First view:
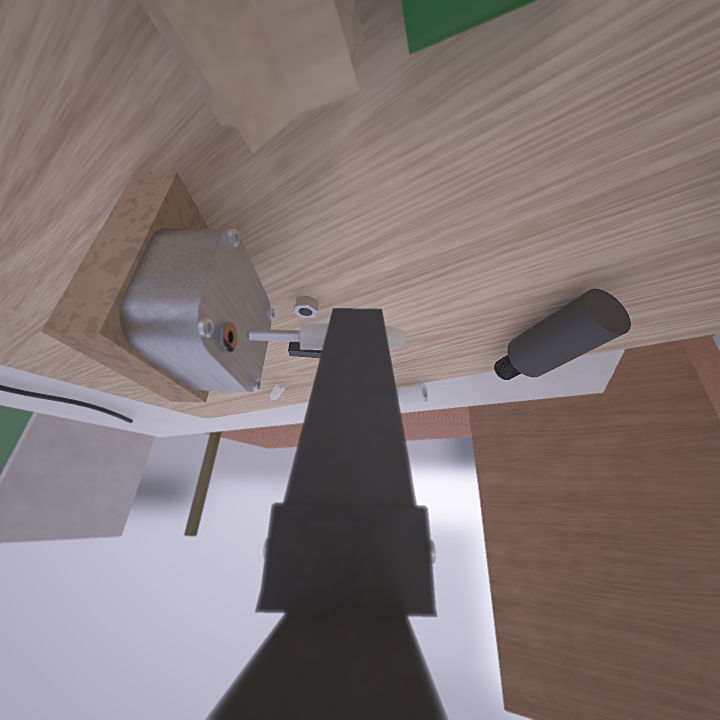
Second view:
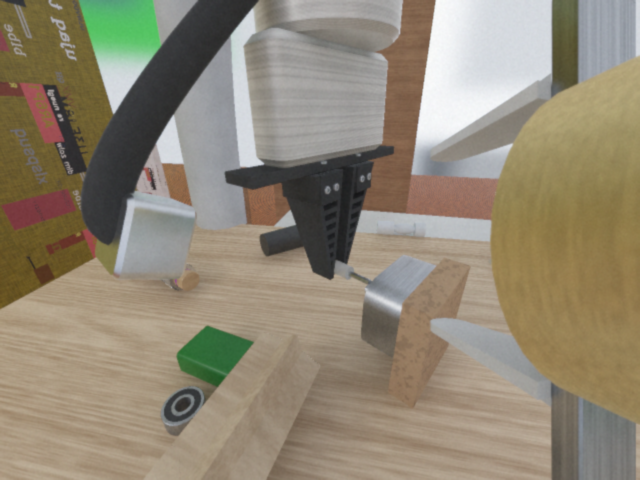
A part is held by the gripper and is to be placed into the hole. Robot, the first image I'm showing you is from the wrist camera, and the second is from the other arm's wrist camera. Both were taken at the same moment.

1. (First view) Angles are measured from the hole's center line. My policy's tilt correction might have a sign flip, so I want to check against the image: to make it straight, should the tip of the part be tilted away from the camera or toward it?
The tip should be tilted away from the camera.
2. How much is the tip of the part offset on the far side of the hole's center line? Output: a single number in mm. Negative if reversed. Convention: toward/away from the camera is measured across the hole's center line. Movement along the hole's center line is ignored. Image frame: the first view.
+1
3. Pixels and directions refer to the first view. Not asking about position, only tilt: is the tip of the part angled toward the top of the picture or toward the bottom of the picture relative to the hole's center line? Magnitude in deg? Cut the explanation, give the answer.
0 degrees
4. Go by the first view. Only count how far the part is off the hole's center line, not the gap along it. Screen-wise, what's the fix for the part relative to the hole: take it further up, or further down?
Take it further down on the screen.
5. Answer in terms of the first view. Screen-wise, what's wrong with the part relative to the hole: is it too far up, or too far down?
It's too far up on the screen.
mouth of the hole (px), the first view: [230, 337]
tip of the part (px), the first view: [248, 334]
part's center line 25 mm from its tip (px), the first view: [320, 336]
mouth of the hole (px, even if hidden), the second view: [378, 284]
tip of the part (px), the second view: [370, 282]
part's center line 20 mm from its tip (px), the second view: [347, 272]
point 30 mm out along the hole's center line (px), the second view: [340, 268]
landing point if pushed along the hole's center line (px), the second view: [378, 286]
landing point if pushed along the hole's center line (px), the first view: [231, 334]
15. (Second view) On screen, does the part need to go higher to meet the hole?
Yes
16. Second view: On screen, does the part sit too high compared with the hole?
No
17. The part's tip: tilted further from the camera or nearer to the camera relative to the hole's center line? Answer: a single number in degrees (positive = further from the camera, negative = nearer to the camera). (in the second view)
-8
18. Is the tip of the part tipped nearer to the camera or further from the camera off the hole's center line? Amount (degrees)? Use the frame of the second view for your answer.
8 degrees nearer
